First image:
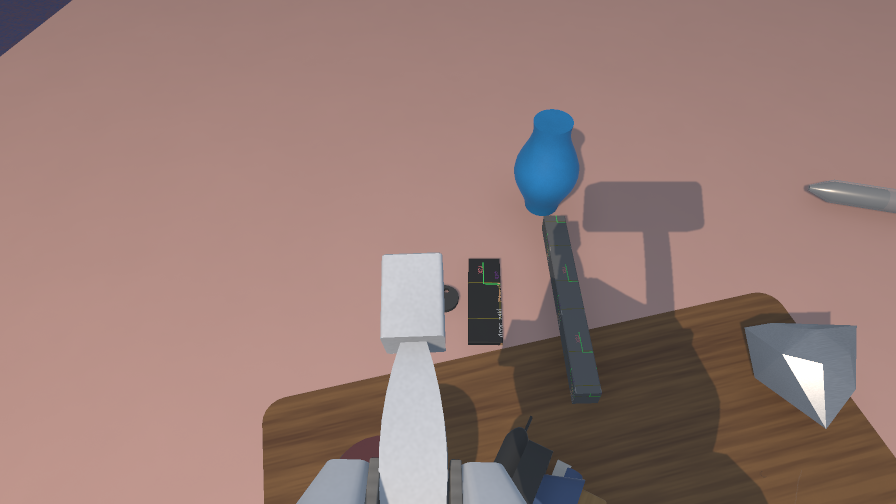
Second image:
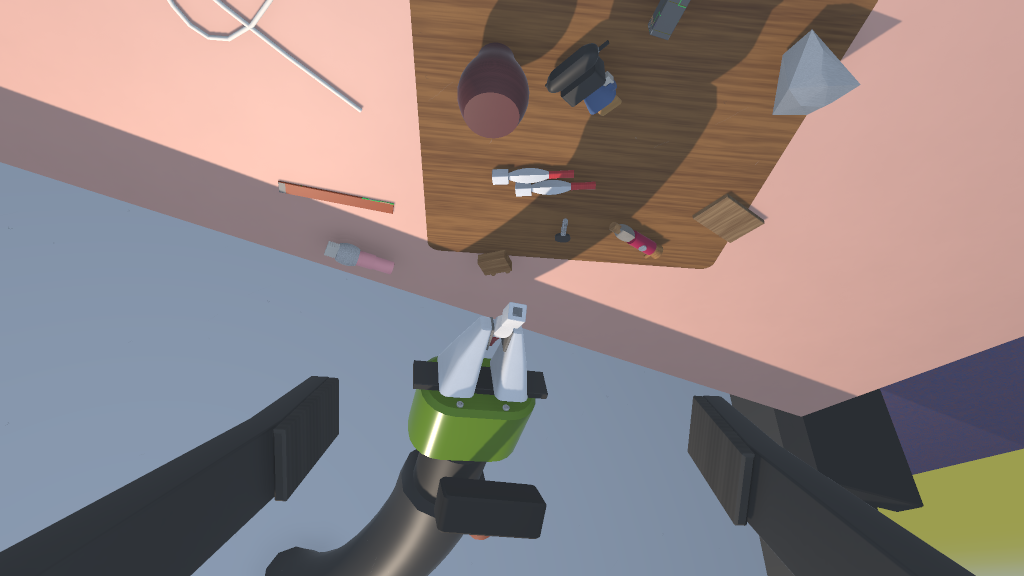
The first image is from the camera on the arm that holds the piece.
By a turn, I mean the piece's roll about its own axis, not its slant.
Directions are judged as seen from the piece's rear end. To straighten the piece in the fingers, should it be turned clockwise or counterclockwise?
Clockwise
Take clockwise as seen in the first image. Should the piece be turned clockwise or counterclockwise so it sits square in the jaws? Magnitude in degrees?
Clockwise, 4 degrees
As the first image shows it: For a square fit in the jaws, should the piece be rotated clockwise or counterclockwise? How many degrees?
Clockwise, 4 degrees
